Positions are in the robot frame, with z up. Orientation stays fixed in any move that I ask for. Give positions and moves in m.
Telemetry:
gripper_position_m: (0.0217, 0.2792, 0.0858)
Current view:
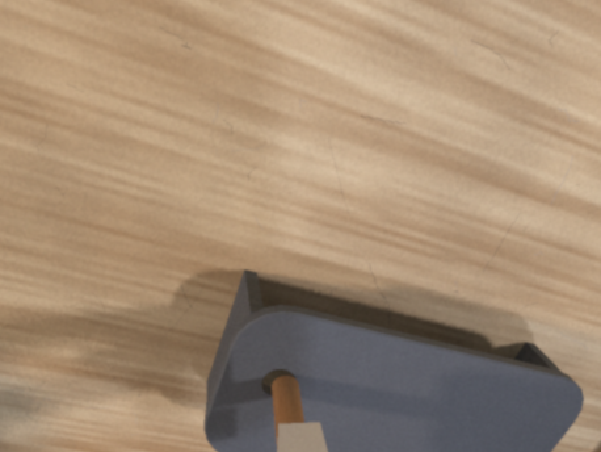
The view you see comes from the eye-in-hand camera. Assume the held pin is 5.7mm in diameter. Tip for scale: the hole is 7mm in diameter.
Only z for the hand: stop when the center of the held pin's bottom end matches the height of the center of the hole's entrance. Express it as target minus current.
(0.0000, 0.0000, -0.0003)
